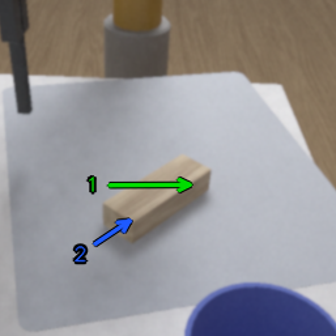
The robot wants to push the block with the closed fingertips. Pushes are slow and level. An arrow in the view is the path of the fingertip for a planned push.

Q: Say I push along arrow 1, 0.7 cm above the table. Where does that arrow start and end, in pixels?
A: From [109, 185] to [189, 184]

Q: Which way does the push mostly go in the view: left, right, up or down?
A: right

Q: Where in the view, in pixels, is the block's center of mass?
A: [159, 195]

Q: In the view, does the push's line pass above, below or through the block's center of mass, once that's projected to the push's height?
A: Above it

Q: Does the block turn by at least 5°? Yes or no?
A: Yes
